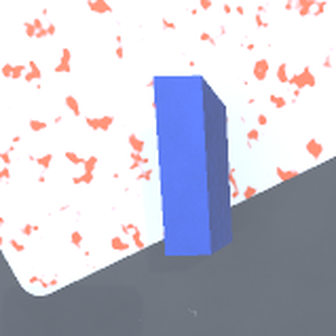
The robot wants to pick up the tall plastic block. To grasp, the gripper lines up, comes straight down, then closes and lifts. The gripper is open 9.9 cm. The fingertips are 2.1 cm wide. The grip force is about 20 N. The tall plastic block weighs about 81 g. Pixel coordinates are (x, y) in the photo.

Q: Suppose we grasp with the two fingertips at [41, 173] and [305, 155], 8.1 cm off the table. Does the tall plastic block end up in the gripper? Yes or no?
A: No
